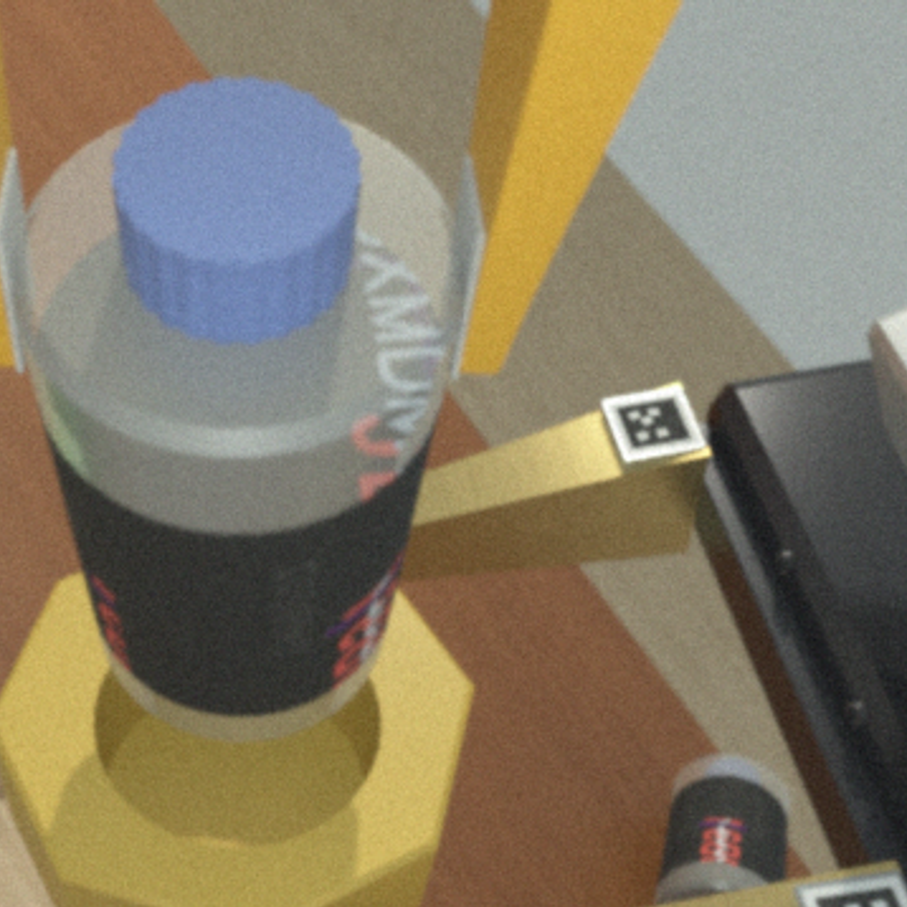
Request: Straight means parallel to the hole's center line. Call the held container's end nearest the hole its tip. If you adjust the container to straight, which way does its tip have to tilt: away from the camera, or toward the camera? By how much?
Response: Toward the camera, 12 degrees
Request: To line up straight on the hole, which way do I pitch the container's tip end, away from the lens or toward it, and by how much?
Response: Toward the lens, 12°
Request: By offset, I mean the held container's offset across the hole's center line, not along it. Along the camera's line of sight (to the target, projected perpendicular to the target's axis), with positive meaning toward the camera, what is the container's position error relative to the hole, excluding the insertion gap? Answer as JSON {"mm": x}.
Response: {"mm": -9.1}
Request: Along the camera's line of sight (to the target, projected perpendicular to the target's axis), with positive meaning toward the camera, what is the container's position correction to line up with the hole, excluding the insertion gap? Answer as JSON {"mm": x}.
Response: {"mm": 9.1}
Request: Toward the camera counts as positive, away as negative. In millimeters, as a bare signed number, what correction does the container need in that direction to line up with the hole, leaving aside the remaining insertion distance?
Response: 9.1
